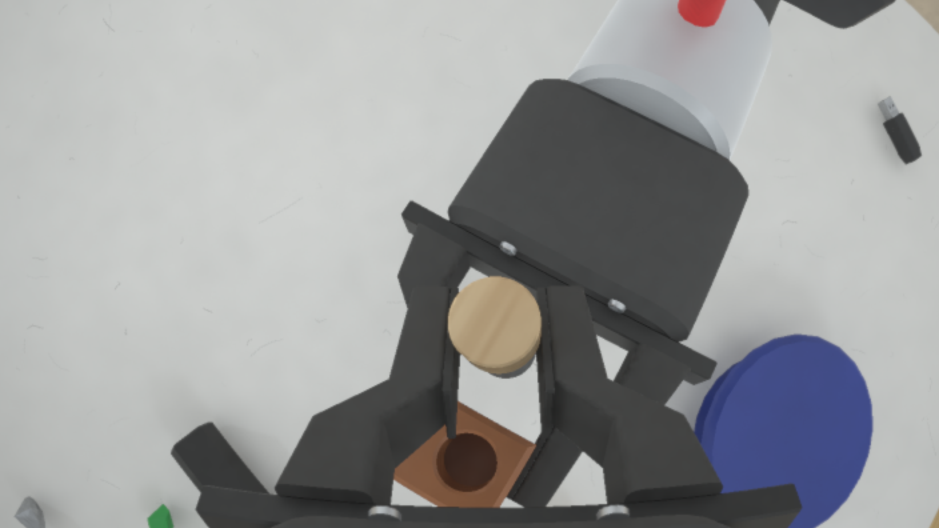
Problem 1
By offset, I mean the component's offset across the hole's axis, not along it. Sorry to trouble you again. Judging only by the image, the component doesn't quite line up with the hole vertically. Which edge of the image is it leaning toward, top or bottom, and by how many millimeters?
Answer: Top, 29.4 mm

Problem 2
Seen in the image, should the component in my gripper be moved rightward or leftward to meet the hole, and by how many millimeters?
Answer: Leftward, 10.2 mm

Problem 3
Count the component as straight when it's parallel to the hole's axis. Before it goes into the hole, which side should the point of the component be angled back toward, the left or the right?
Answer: It should be angled back toward the left.

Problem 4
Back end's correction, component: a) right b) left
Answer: a

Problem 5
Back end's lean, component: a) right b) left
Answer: b
